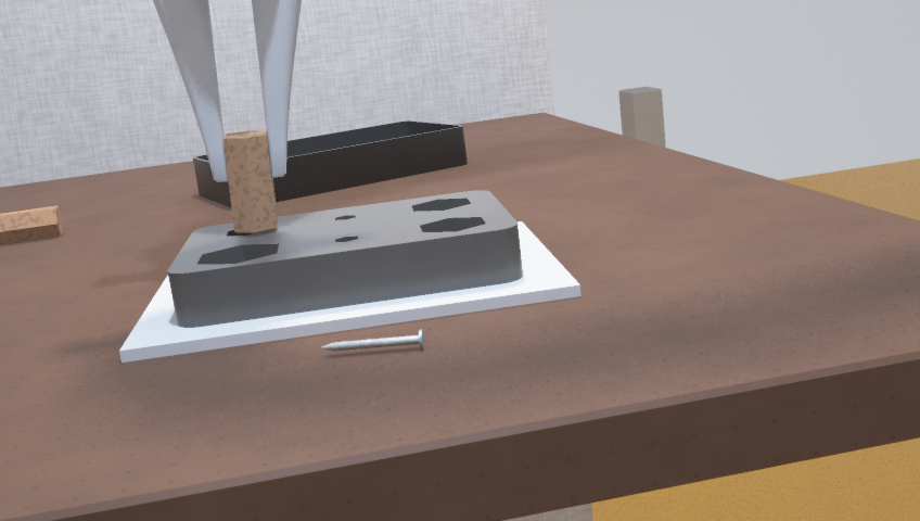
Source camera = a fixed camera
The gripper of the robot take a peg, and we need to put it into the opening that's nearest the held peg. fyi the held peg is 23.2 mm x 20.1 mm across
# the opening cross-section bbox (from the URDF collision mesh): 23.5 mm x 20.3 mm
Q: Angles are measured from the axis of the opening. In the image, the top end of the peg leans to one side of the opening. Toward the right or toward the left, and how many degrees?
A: Toward the right, 3°
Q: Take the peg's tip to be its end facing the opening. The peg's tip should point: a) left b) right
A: b
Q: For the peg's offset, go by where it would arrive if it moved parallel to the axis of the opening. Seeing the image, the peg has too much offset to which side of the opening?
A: The right
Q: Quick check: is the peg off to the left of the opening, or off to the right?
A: It's off to the right.
